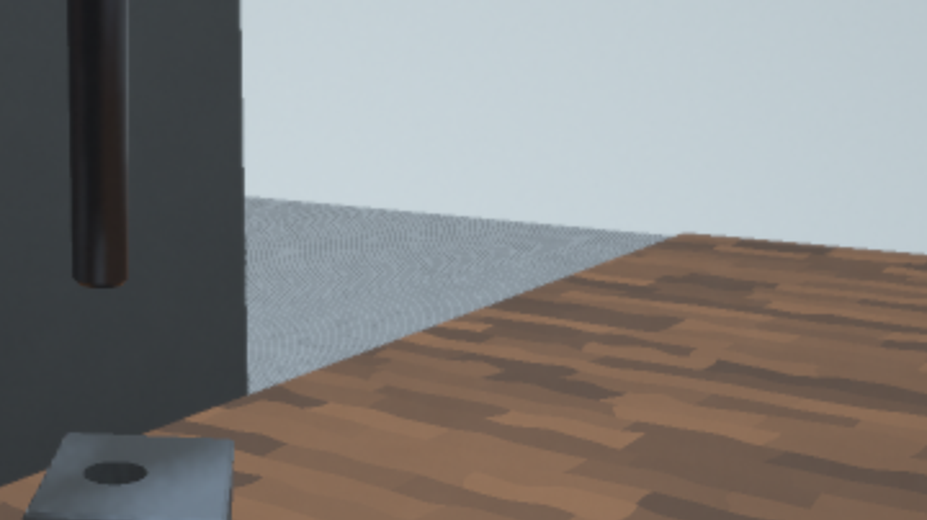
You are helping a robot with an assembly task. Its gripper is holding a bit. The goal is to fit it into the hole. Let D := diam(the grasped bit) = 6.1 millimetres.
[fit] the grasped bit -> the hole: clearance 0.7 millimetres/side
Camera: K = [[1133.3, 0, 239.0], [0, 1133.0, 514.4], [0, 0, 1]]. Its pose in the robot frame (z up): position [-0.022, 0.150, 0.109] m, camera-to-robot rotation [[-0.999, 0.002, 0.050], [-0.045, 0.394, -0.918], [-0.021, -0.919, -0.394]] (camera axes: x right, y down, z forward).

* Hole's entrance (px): (115, 472)
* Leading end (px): (100, 282)
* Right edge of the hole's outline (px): (147, 472)
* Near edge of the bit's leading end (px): (100, 288)
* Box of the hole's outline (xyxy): [82, 461, 147, 484]
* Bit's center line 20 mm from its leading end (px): (98, 86)
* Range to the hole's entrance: 13.3 cm
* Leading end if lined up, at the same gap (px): (112, 282)
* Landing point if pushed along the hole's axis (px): (103, 473)
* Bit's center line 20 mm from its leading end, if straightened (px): (97, 86)
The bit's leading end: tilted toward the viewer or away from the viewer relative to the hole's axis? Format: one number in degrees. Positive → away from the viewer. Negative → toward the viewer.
3
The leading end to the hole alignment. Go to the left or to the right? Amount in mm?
Right, 1 mm
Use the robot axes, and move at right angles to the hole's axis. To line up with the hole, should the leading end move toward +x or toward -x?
-x
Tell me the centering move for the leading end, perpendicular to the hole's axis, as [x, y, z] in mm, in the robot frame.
[-1.3, -0.3, -0.1]
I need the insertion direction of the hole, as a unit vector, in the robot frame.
[0.05, 0.01, -1.00]
